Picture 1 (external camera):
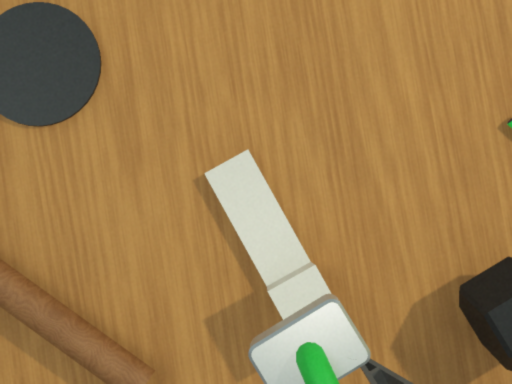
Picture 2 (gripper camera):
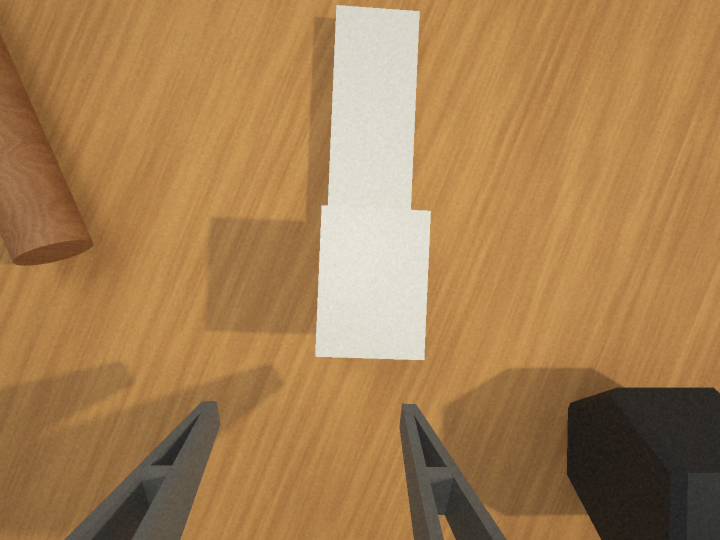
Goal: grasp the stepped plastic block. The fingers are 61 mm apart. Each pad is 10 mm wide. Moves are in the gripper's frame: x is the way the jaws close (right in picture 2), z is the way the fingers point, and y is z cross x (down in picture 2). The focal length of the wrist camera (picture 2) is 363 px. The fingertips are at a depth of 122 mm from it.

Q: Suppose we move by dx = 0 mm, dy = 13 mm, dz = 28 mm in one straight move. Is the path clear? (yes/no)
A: yes
